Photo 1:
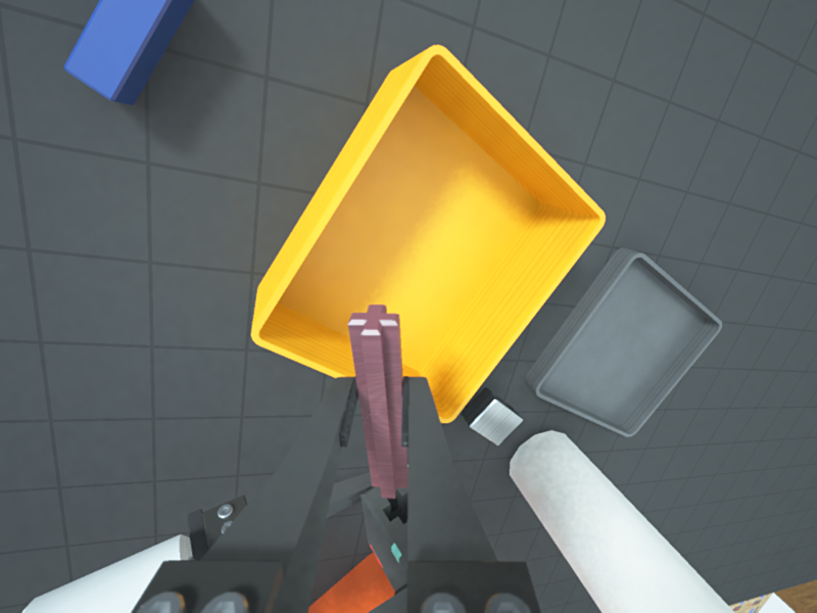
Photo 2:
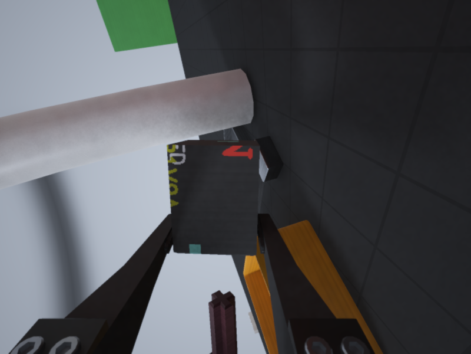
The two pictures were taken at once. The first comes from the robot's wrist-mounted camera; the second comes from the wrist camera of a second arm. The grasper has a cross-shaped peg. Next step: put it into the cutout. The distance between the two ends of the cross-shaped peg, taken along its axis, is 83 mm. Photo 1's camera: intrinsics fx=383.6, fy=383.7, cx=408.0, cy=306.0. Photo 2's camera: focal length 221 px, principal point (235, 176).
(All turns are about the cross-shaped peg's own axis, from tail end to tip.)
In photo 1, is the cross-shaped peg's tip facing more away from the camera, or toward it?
Away

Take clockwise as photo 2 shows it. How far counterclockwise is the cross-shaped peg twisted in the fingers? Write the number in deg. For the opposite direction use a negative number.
4
